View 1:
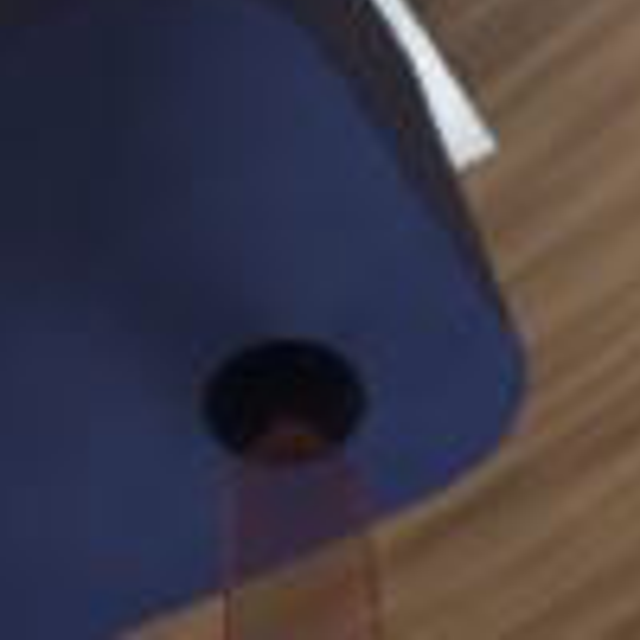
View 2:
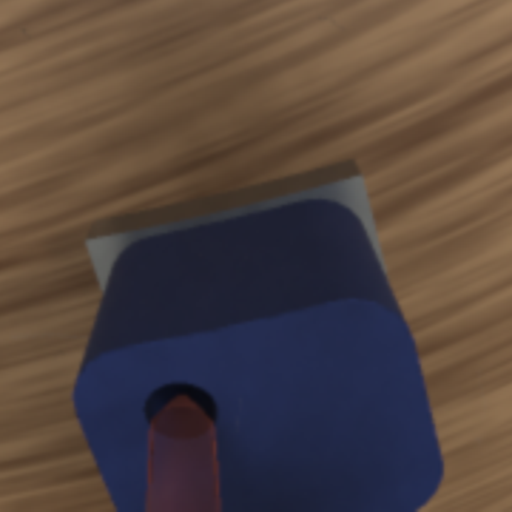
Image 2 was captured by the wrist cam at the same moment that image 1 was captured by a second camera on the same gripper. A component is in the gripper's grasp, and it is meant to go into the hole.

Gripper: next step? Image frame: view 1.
Swing the component's back end 3° right, pivoting on its tip. Move the component 2.6 mm towards the camera. Then guide it straight in.
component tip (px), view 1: (290, 430)
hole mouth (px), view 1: (284, 404)
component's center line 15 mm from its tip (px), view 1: (297, 540)
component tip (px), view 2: (181, 400)
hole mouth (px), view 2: (181, 411)
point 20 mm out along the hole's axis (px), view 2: (175, 476)
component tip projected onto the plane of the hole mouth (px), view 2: (182, 400)
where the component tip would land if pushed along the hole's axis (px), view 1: (290, 428)
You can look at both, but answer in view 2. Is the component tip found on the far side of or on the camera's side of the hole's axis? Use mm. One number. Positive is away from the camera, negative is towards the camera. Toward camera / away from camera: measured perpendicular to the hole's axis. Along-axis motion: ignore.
-2.6
